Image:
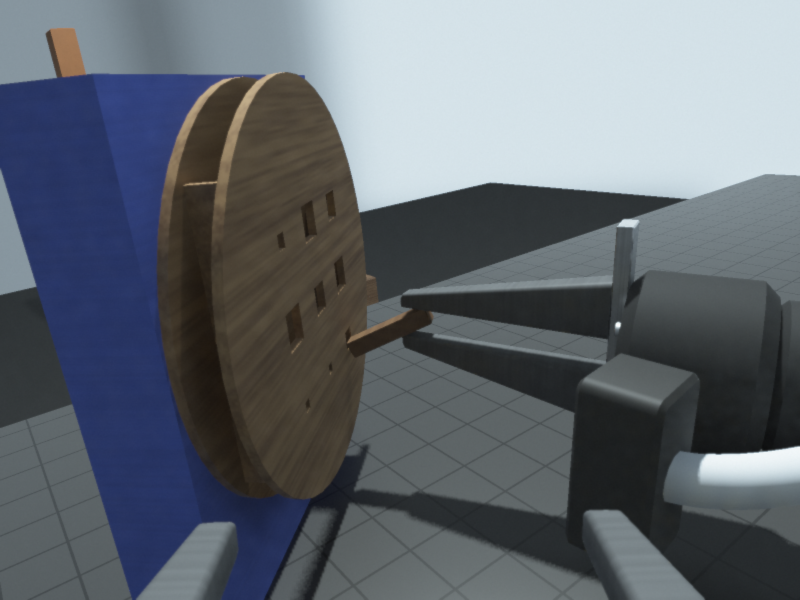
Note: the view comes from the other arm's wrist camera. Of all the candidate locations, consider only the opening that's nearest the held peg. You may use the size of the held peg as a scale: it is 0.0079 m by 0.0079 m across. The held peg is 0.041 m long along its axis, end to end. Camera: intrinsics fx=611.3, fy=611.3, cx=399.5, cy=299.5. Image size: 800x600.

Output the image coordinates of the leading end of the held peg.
[352, 347]

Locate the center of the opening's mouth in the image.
[348, 338]

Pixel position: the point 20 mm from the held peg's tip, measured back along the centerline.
[388, 331]

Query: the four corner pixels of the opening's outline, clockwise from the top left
[349, 326], [351, 343], [347, 350], [345, 333]

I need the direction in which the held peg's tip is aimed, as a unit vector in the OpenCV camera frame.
[-0.86, 0.40, 0.31]

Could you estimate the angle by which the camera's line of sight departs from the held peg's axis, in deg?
66°

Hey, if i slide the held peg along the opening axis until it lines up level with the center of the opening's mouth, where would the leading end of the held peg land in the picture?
[348, 347]

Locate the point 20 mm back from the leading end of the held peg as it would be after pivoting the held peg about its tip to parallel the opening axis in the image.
[394, 346]

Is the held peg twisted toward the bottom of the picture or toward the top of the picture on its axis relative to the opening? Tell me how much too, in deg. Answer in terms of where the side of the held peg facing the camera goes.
Unclear from this view: probably between 20° up and 8° down. I'd look again from closer, or from another side.

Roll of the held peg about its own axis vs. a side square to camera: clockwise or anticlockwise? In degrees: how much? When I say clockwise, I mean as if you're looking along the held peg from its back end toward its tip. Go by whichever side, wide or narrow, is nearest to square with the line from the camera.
Unclear from this view: probably between 1° clockwise and 27° anticlockwise. A closer look or another angle would help.

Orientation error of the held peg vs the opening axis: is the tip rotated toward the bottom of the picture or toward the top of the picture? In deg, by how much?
Down, 21°

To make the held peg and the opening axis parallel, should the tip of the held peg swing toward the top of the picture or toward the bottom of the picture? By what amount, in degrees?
Up, 21°

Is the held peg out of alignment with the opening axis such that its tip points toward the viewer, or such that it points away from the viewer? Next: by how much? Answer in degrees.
Away, 10°
